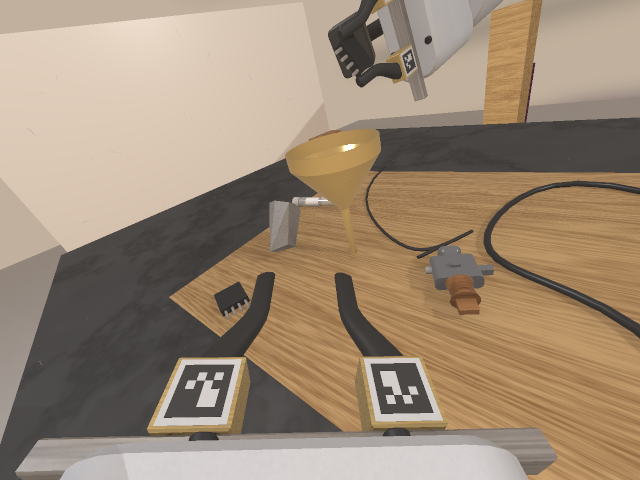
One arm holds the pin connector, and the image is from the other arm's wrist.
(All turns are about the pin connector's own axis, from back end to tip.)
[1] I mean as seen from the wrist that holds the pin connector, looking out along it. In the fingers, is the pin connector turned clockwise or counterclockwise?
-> Clockwise

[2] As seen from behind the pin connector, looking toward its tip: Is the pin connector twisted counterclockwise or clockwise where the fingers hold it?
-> Clockwise

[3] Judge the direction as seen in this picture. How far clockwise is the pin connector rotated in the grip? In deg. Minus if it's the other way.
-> -18

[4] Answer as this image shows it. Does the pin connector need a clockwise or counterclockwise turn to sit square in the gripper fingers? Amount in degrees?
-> Clockwise, 18 degrees
